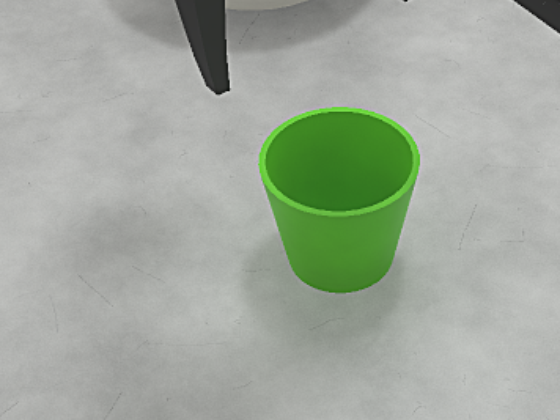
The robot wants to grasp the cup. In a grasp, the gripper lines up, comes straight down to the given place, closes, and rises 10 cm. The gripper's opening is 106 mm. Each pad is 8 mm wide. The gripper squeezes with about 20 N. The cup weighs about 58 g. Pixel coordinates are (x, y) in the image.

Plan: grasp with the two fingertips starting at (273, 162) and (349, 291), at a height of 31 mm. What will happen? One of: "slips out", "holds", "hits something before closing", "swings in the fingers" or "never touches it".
holds
